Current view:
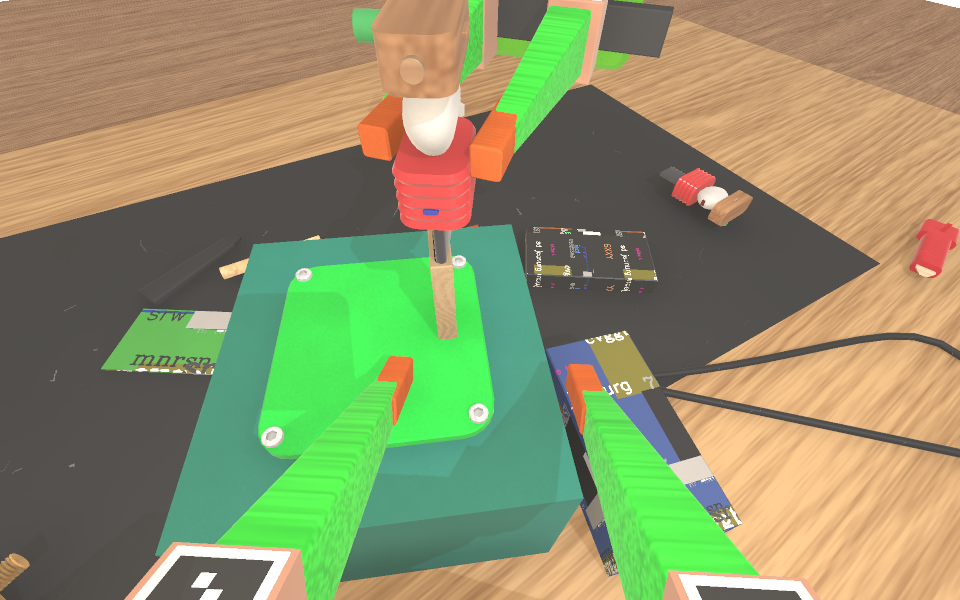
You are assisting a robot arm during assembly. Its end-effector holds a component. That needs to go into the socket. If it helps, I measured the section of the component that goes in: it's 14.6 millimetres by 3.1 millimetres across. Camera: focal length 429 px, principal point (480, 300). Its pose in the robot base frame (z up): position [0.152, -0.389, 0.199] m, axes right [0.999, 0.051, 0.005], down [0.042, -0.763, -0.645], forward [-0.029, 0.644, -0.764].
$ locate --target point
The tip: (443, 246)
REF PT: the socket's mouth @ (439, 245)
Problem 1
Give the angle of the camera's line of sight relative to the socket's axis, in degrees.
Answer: 48°
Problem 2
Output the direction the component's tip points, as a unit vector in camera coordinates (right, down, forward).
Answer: [-0.01, 0.64, 0.77]
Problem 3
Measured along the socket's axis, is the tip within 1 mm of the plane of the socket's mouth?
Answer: Yes
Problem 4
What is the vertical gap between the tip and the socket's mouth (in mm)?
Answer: 0.2 mm
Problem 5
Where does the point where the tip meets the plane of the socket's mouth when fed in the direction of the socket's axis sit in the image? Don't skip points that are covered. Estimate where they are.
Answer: (444, 247)
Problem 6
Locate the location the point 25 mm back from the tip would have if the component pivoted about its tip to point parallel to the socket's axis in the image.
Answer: (437, 171)
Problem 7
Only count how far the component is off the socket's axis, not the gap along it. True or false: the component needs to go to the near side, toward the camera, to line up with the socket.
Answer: False
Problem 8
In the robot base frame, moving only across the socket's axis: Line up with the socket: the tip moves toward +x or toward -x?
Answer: -x
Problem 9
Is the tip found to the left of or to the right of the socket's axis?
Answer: Right
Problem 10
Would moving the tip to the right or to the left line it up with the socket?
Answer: Left
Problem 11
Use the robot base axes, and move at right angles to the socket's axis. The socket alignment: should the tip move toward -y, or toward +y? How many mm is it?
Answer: +y, 0.8 mm
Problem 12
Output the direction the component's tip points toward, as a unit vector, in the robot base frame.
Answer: [0.00, 0.01, -1.00]
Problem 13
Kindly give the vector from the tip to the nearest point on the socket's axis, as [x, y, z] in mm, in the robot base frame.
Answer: [-1.4, 0.8, 0.0]
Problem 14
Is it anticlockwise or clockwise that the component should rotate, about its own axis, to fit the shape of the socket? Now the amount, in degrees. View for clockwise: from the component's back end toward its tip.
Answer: Anticlockwise, 11°
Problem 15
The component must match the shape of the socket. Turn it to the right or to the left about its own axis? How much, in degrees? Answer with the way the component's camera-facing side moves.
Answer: Right, 11°
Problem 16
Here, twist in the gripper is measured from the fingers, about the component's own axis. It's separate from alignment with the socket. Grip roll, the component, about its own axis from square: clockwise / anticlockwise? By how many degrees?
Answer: Anticlockwise, 14°
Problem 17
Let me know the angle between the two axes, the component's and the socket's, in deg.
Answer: 1°
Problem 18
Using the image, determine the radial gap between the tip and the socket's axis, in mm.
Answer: 1.6 mm
